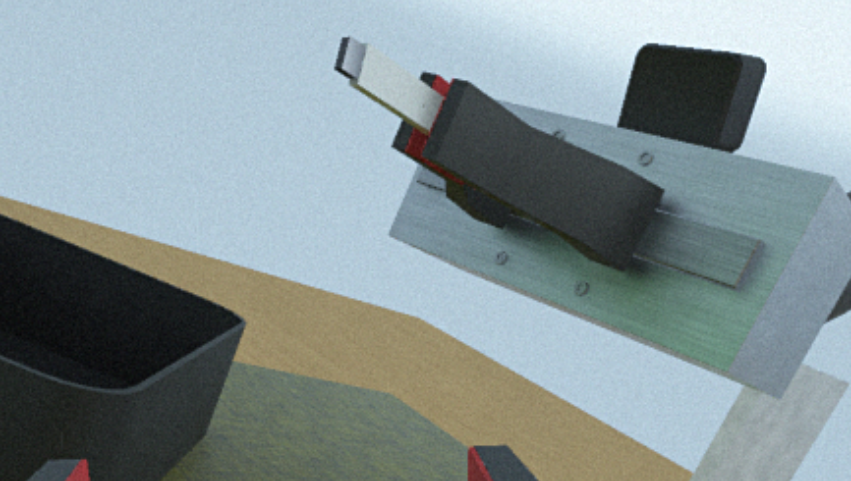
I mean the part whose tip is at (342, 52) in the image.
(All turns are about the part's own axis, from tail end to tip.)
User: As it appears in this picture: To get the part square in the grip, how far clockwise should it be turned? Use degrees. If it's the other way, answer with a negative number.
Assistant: +11.4
